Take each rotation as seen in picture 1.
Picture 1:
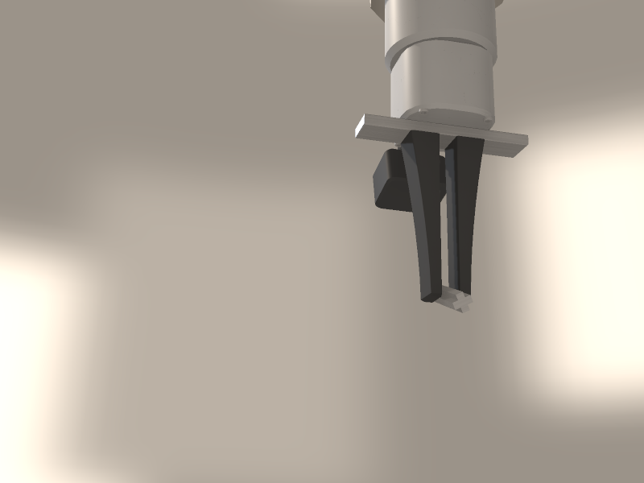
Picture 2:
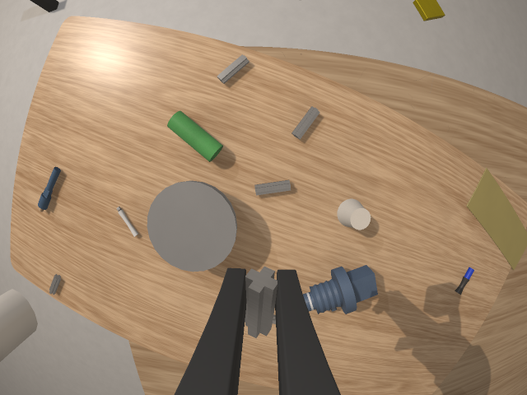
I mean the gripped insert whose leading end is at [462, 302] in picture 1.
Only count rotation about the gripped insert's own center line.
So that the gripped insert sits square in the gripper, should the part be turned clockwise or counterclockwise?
clockwise
